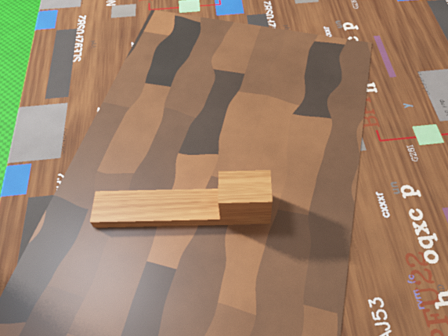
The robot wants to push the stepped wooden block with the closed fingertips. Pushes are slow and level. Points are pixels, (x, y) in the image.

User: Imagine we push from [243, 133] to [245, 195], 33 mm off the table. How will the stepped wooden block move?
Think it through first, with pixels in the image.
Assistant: In the image, it goes mostly down.
The center of mass is at [208, 202]. Projected to the push's height, it's at [206, 190].
The push's line passes right of the center of mass.
Pushing down, right of the center of mass, turns it clockwise.
Answer: It slides, and turns clockwise by about 20° (seen from above).
